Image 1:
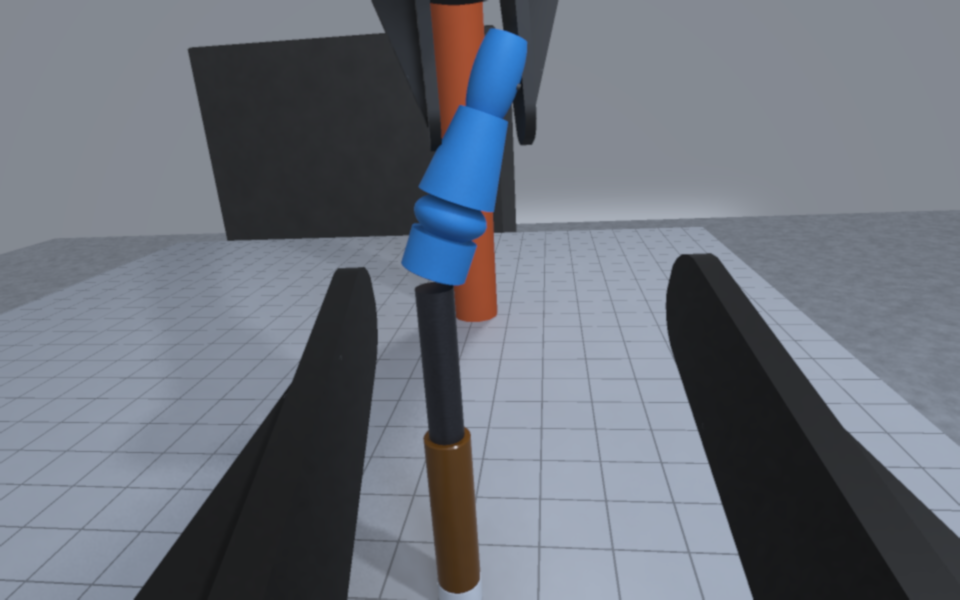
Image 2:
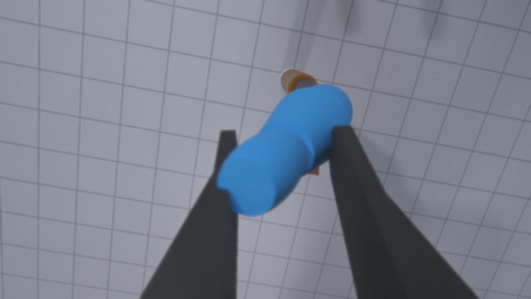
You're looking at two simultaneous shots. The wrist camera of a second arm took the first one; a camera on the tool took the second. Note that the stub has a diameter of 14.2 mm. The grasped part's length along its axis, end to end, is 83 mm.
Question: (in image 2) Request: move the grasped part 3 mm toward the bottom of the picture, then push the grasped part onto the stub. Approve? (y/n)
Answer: No. That move goes the wrong way. Tilt the grasped part's tail end 22° to the right, pivoting on its leading end. Shift the grasped part 3 mm toward the top of the picture. Then push it straight on.
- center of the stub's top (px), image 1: (434, 287)
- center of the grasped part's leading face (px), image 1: (433, 272)
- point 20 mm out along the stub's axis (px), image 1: (429, 233)
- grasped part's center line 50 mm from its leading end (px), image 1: (476, 136)
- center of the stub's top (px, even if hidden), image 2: (322, 104)
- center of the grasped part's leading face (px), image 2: (323, 112)
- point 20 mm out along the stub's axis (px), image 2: (332, 111)
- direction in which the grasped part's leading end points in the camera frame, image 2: [0.37, -0.29, 0.88]
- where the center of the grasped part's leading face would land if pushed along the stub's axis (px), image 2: (321, 110)
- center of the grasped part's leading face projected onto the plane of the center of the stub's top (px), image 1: (434, 285)
